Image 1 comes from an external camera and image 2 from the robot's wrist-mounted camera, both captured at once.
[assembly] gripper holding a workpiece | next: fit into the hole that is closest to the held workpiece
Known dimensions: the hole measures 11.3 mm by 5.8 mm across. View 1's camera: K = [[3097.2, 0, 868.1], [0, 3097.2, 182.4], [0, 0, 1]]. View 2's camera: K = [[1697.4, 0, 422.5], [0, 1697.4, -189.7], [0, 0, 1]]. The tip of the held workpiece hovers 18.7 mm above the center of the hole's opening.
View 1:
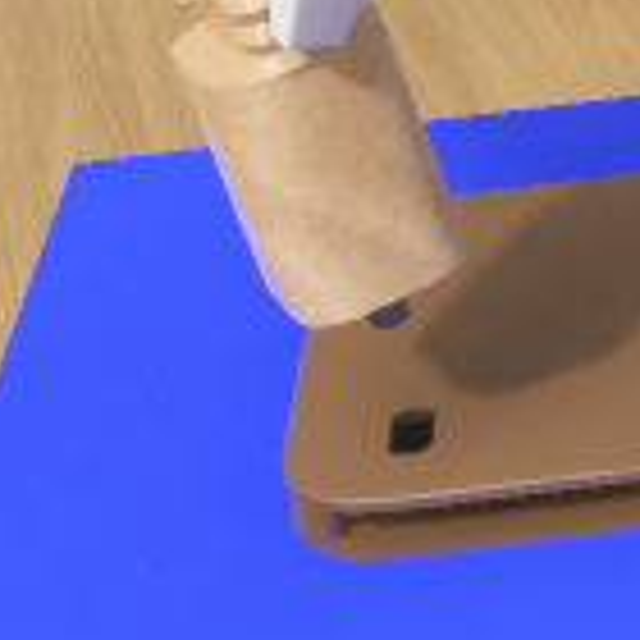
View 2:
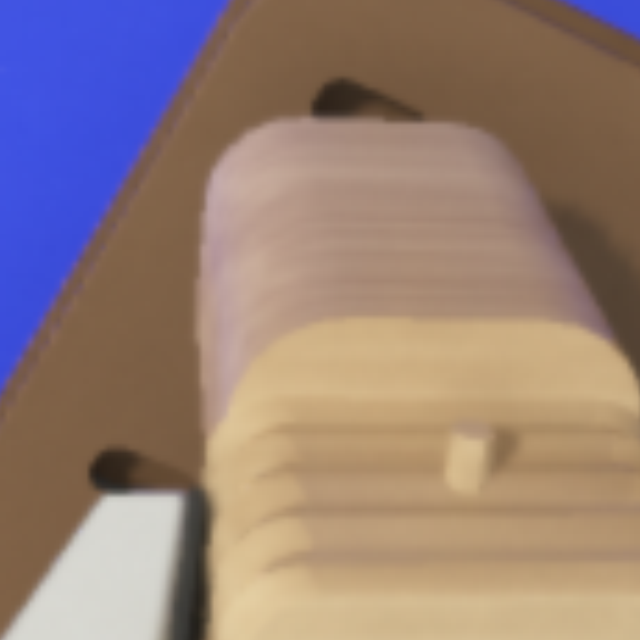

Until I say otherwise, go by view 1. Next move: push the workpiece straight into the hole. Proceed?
Not yet. Tilt the workpiece's rear end 9.3° right, pivoting on its leading end. Turn it 23.0° clockwise, as seen from its rear end. Shift the workpiece 2.5 mm away from the camera. Then guide it straight in.
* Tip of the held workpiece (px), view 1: [384, 312]
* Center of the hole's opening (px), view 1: [411, 431]
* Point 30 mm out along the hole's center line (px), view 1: [371, 221]
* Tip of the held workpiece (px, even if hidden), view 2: [353, 218]
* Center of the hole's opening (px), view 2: [369, 119]
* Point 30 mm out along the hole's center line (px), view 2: [387, 313]
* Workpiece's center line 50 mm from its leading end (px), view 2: [462, 605]
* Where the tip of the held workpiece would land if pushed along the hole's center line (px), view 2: [346, 108]
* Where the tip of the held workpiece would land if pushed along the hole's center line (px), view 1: [409, 441]

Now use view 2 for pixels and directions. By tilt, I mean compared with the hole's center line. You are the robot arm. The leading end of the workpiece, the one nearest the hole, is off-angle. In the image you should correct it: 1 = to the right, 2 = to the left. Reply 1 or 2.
1
